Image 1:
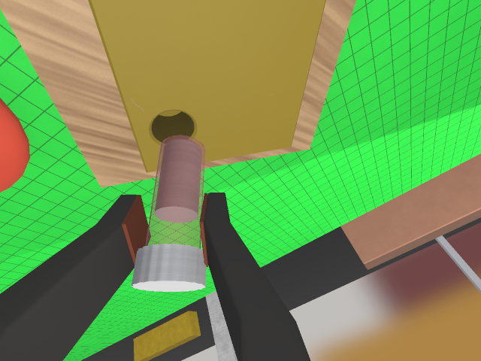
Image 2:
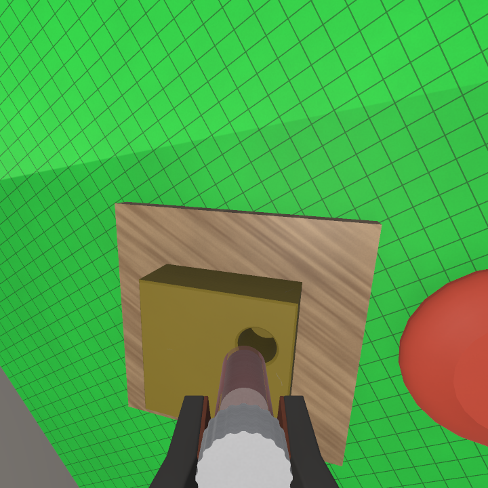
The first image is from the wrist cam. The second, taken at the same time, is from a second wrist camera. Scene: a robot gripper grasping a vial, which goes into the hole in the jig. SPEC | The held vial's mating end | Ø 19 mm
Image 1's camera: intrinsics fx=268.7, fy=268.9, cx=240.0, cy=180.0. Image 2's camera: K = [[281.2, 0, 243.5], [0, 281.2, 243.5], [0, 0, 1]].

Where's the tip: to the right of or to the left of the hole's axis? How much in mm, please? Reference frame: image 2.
2.2 mm left

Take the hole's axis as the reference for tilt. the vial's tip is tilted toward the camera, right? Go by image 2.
no

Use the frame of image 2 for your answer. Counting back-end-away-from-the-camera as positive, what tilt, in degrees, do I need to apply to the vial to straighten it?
15 degrees

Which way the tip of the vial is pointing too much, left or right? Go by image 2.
It points too much to the left.

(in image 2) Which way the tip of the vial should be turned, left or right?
It should be turned to the right.

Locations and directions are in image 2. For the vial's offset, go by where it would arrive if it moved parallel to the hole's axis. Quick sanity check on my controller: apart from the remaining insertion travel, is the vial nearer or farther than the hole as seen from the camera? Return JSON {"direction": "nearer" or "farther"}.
{"direction": "farther"}

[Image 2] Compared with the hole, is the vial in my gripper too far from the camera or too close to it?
It's too far from the camera.

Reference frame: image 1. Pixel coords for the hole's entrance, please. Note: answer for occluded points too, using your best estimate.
x=173, y=129

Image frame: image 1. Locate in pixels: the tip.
x=183, y=147

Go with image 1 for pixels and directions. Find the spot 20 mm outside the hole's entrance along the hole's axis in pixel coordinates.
x=179, y=159

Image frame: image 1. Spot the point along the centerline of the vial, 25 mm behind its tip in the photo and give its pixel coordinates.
x=178, y=199

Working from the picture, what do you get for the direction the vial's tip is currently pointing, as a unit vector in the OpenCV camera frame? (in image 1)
[-0.02, -0.87, 0.50]

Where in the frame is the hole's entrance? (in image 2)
x=256, y=347

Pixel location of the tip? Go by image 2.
x=244, y=365

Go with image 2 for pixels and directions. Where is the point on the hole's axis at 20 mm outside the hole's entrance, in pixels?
x=246, y=374

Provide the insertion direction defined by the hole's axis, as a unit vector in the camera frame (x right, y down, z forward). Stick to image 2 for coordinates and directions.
[0.26, -0.22, 0.94]

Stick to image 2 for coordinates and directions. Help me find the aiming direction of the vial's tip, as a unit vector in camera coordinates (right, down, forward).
[0.00, -0.05, 1.00]

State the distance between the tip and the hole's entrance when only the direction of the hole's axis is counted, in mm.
14.1

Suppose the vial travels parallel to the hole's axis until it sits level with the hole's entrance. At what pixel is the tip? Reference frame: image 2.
x=251, y=347

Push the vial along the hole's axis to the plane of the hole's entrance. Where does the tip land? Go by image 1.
x=178, y=127

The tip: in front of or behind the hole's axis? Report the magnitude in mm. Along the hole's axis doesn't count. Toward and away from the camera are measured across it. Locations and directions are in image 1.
0.7 mm in front

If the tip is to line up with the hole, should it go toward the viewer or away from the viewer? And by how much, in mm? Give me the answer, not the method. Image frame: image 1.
0.7 mm away

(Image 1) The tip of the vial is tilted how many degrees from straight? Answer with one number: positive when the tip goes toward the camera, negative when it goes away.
+11°

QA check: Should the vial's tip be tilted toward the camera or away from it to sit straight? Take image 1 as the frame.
The tip should be tilted 11° away from the camera.
